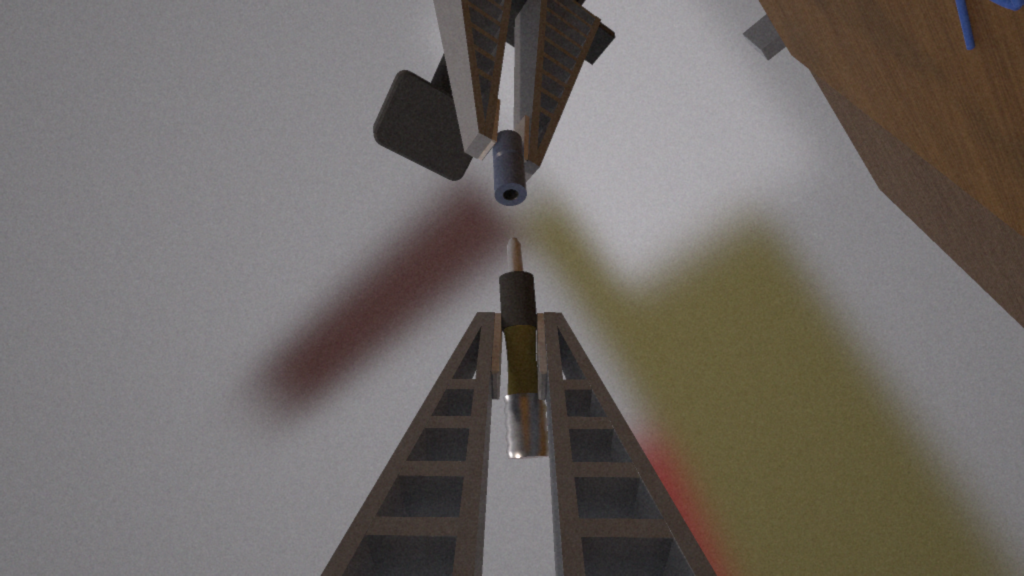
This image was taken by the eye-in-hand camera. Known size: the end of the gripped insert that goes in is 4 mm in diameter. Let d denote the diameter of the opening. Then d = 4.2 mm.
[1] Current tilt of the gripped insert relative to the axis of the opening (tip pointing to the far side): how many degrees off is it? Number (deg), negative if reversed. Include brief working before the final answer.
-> If it were straight, the gripped insert would be seen about 51° from end-on
It's seen about 64° from end-on
Its tail end leans 64 - 51 = 13° to the far side, so its tip points to the near side
Answer: -13
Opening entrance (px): (510, 194)
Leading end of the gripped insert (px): (513, 239)
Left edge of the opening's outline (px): (503, 195)
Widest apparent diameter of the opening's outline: 15 px
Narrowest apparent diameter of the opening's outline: 10 px
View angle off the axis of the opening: 46°
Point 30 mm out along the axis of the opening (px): (516, 281)
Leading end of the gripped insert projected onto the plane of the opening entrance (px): (510, 194)
